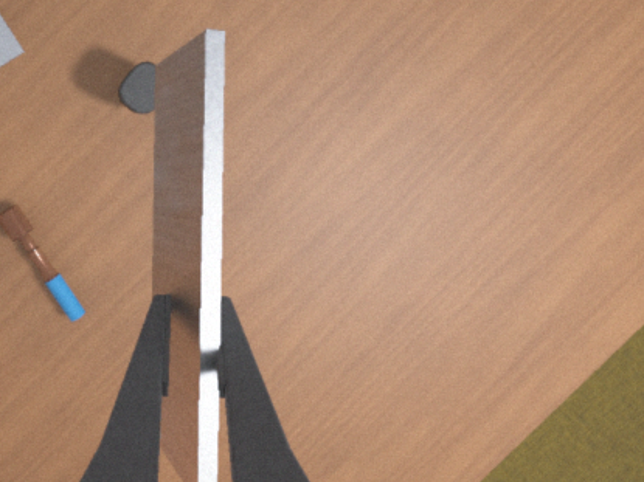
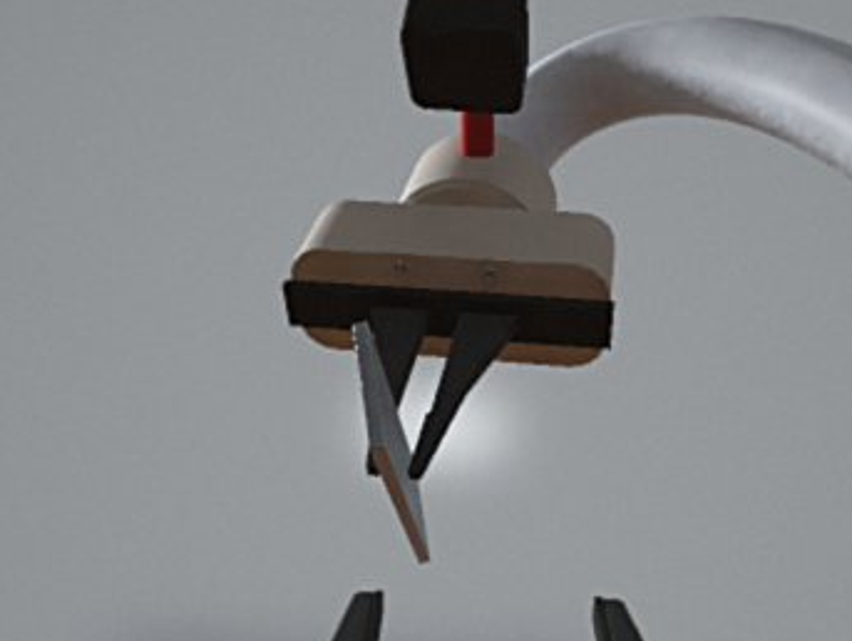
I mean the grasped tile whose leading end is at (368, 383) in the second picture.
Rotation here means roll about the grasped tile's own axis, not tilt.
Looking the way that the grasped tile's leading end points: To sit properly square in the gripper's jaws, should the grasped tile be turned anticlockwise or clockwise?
anticlockwise
